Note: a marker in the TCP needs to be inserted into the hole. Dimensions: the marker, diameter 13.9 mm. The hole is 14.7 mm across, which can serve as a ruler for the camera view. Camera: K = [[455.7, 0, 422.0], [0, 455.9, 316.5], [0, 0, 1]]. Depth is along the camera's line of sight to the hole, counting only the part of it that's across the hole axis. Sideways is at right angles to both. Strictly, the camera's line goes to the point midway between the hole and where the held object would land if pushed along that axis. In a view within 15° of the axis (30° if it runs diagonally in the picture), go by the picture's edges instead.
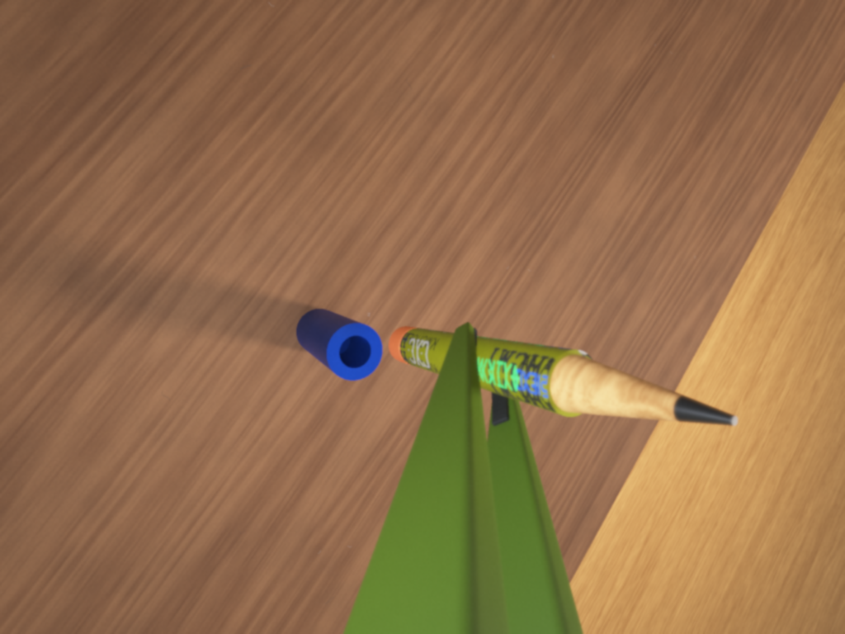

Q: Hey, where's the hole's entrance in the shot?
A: (355, 351)
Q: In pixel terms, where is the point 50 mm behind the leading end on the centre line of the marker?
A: (470, 359)
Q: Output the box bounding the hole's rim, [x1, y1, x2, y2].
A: [339, 335, 371, 368]
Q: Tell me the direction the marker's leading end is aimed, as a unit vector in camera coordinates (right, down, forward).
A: [-0.41, -0.03, 0.91]
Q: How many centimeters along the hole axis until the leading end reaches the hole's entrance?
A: 3.1 cm
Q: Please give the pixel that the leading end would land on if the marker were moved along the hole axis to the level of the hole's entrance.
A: (375, 332)
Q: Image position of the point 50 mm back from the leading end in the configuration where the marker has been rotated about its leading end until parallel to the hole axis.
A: (475, 372)
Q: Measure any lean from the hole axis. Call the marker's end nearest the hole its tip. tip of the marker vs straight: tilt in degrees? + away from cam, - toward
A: +4.0°
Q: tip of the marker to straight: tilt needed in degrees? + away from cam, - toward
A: -4.0°
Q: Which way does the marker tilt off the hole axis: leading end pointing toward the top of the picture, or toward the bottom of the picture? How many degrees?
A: down, 3.2°
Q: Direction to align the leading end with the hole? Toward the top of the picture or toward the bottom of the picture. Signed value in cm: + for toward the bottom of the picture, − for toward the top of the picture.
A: 1.2
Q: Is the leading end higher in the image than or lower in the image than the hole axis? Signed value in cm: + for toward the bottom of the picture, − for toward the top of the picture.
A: -1.2
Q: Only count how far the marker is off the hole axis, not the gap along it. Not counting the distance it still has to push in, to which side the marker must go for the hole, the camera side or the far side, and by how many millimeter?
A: To the camera side, 5 mm.
